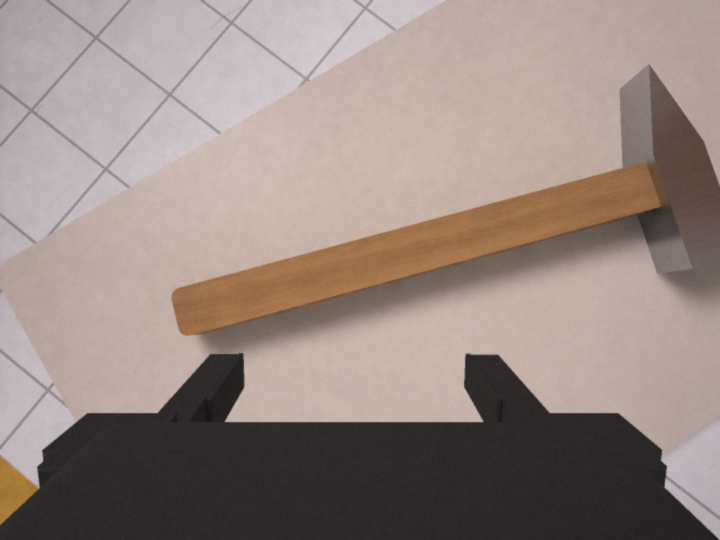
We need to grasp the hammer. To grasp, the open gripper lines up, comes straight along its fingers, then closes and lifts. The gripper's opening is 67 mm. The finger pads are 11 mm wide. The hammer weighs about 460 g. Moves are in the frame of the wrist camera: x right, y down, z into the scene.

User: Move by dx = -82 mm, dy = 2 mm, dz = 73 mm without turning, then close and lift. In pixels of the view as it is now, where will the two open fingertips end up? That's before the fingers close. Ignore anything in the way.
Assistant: (106, 340) and (252, 341)

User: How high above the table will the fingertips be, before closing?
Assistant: 21 mm

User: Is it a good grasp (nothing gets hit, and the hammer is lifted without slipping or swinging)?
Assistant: No

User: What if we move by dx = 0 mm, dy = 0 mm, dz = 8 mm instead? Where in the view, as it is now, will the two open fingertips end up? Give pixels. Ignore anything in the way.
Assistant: (249, 364) and (458, 365)

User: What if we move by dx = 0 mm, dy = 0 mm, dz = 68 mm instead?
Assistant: (281, 337) and (430, 338)

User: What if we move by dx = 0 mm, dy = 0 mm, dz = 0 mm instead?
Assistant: (244, 369) and (464, 369)

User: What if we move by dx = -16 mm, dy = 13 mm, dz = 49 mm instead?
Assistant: (233, 376) and (397, 376)

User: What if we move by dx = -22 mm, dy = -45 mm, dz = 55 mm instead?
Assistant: (223, 236) and (382, 236)

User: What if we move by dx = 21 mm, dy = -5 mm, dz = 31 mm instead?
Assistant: (321, 339) and (502, 339)
